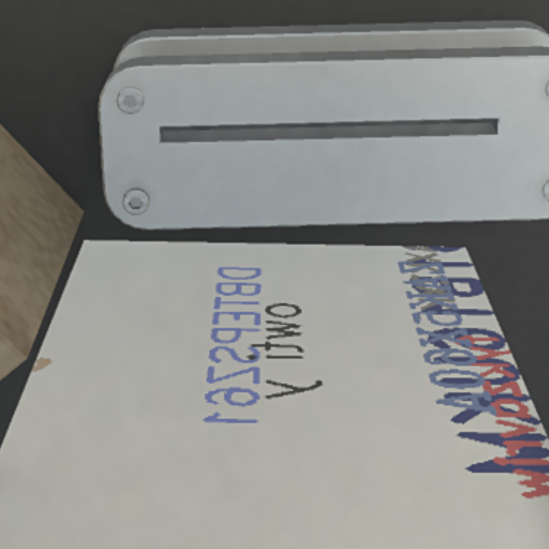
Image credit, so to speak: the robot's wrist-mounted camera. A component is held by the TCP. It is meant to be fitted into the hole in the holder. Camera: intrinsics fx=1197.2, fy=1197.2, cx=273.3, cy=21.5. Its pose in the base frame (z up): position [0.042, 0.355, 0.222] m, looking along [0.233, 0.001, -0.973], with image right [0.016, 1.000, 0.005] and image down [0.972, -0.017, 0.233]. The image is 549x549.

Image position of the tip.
(275, 246)
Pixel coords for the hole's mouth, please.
(329, 131)
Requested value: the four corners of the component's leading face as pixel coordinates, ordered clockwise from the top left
(94, 240), (455, 246), (455, 252), (94, 246)
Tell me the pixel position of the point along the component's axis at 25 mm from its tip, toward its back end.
(276, 323)
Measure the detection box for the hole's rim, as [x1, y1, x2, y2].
[159, 118, 498, 143]
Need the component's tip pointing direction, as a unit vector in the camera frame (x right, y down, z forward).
[-0.01, -0.19, 0.98]
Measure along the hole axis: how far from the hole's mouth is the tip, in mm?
30 mm
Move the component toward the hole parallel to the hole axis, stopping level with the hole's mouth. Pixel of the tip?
(274, 171)
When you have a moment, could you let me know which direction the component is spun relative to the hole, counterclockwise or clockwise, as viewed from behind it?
Clockwise
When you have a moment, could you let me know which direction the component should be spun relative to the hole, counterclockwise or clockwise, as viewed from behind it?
Counterclockwise
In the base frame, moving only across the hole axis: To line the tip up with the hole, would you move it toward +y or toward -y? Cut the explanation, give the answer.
+y
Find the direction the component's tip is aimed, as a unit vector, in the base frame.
[0.04, 0.00, -1.00]
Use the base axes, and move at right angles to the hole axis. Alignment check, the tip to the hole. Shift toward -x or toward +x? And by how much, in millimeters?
7 mm -x
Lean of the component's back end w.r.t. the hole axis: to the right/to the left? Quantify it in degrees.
0 degrees
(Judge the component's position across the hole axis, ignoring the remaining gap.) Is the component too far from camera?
Yes
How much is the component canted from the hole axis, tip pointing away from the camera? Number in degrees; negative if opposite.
2
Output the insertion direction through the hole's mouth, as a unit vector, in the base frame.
[0.00, 0.00, -1.00]
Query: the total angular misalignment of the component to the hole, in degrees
2
